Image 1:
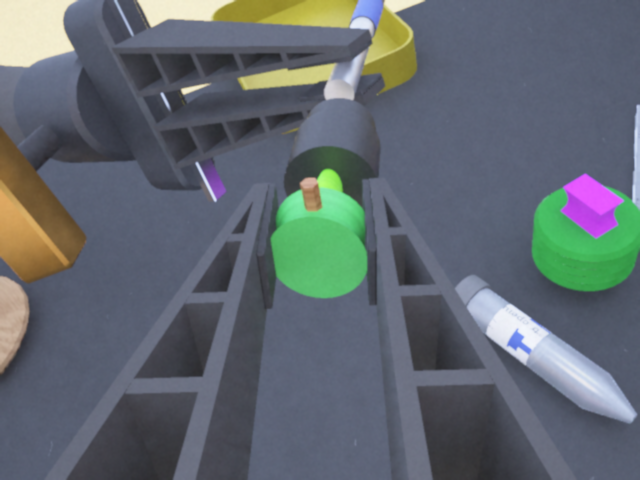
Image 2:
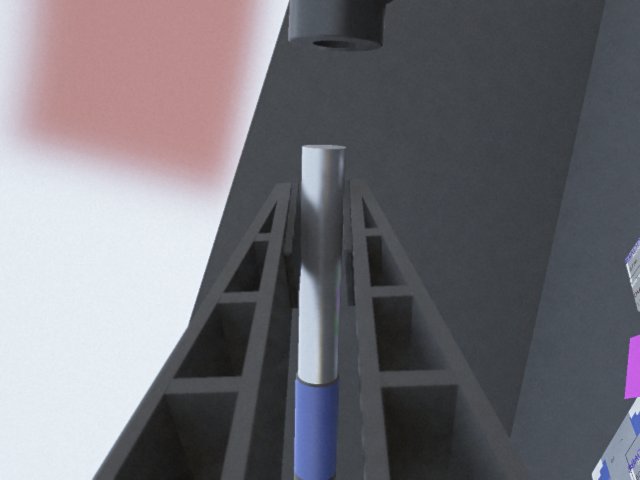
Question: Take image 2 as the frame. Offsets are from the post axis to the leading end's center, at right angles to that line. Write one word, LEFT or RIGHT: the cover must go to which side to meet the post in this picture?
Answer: LEFT
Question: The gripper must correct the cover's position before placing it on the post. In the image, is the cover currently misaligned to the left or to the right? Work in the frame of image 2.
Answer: To the right
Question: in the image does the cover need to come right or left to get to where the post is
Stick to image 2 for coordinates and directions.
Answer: left
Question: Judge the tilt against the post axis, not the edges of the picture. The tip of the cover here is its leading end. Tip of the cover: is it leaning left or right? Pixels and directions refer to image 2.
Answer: Left.
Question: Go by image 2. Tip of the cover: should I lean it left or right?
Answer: Right.
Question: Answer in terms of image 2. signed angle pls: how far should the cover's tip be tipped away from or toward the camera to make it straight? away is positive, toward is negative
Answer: +4°
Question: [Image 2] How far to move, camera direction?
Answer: 3.6 mm toward the camera.
